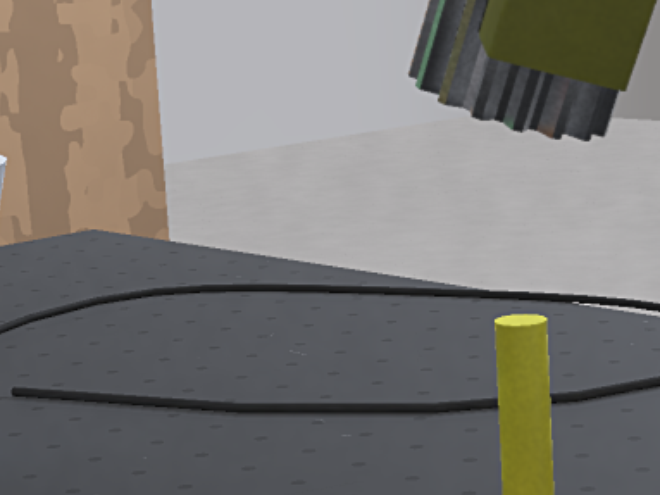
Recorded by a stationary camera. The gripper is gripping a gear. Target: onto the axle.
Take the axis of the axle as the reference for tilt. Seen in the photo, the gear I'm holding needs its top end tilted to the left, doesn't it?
Yes
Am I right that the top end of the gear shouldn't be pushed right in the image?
Yes
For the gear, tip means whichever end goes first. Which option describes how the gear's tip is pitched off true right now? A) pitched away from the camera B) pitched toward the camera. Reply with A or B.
A
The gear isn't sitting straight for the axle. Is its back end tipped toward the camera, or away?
Toward
